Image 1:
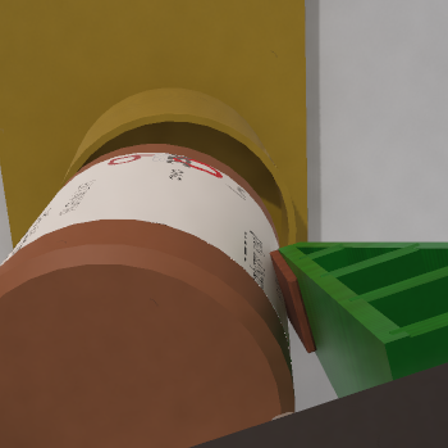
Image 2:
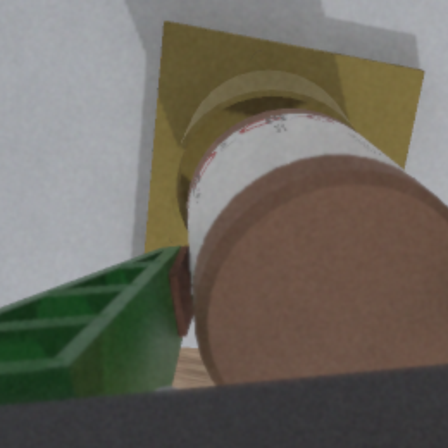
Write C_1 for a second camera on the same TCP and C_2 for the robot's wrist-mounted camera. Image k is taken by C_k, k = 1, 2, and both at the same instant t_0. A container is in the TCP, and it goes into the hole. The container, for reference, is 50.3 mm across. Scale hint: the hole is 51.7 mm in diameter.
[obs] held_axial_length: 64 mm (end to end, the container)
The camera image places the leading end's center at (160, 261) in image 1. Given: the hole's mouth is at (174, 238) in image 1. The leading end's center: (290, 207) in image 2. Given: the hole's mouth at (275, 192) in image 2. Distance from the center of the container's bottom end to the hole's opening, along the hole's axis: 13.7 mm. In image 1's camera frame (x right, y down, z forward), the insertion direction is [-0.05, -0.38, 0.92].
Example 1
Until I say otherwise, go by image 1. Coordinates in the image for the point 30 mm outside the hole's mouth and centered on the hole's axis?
(177, 284)

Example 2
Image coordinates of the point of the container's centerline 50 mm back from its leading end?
(128, 373)

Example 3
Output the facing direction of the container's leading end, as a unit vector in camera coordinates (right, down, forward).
[0.05, -0.41, 0.91]

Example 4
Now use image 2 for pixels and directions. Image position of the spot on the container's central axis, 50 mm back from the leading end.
(331, 284)

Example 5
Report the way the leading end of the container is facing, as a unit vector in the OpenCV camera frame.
[-0.28, -0.35, 0.89]

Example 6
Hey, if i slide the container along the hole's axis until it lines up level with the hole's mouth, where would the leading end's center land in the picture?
(287, 192)

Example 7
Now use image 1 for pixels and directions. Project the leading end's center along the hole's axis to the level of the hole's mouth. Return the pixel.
(160, 242)

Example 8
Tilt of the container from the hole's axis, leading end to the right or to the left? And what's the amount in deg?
right, 6°

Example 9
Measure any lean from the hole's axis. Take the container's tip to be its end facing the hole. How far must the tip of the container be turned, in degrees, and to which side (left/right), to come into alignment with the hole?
6 degrees, left

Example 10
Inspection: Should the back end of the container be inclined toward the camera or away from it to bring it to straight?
The back end should be inclined 2° toward the camera.

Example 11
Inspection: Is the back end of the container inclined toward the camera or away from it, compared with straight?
The back end is inclined 2° away from the camera.

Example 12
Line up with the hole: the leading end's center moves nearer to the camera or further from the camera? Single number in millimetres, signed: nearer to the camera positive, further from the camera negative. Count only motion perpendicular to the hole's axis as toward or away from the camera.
1
